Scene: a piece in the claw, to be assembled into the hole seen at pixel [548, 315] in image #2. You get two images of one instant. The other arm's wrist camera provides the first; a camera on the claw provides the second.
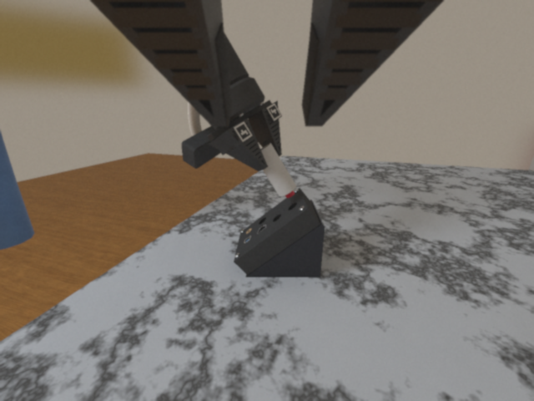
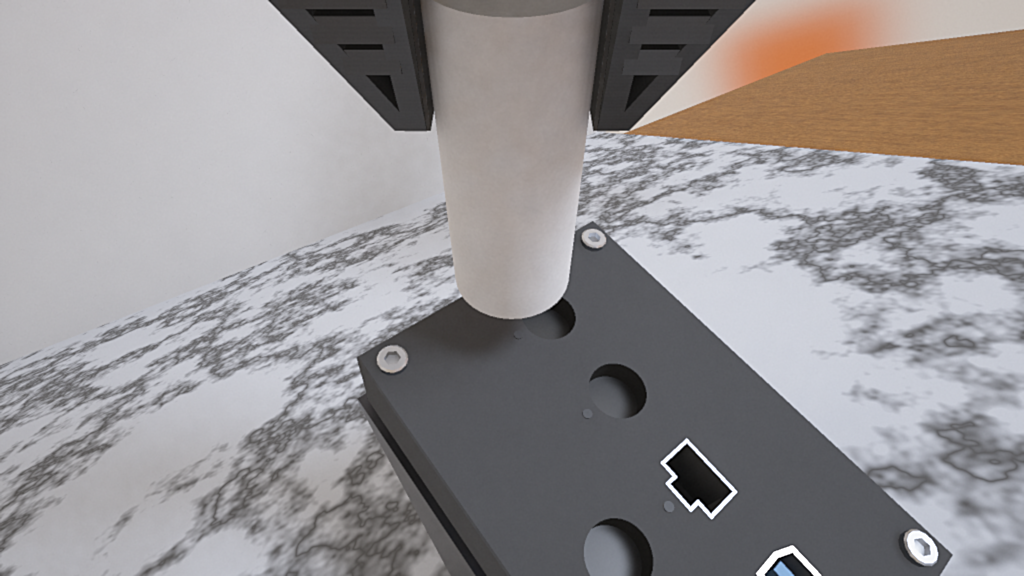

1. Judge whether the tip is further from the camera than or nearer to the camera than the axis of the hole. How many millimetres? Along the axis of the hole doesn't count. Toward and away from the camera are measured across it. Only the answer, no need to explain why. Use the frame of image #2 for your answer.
nearer, 3.2 mm
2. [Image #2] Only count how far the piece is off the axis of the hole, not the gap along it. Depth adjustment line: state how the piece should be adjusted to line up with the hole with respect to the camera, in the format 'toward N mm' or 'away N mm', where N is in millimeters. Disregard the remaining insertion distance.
away 3.2 mm
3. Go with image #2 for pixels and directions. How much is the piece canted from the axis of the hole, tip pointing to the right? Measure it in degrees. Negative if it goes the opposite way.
7
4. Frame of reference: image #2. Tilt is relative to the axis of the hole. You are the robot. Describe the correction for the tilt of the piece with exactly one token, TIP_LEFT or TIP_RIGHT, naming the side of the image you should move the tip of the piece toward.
TIP_LEFT
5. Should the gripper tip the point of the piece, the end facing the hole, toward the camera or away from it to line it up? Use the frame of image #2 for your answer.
Away from it
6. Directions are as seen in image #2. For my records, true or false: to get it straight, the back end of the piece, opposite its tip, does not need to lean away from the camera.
True
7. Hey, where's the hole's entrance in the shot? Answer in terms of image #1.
(292, 206)
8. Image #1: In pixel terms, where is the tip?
(290, 195)
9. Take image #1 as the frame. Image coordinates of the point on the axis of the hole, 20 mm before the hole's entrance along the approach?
(281, 193)
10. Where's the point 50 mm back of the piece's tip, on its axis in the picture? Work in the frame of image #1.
(267, 158)
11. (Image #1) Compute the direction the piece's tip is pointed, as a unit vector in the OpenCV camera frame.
[0.53, 0.81, 0.26]
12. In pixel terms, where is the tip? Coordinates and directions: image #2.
(512, 294)
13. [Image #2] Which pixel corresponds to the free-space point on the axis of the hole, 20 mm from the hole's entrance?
(565, 262)
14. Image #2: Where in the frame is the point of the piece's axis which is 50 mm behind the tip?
(512, 69)
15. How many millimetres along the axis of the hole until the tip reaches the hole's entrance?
9.2 mm
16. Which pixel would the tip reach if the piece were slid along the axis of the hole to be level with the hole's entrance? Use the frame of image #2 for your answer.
(507, 316)
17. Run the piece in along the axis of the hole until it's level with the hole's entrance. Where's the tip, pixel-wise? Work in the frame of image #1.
(295, 201)
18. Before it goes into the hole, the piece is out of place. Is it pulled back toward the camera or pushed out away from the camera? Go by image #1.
Pushed out
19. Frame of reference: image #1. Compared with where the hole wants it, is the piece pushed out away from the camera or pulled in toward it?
Pushed out
